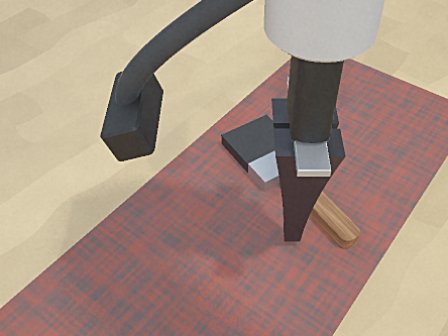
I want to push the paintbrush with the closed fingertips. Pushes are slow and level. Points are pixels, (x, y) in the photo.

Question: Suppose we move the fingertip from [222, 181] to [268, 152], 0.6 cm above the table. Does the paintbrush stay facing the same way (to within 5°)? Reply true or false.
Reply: false
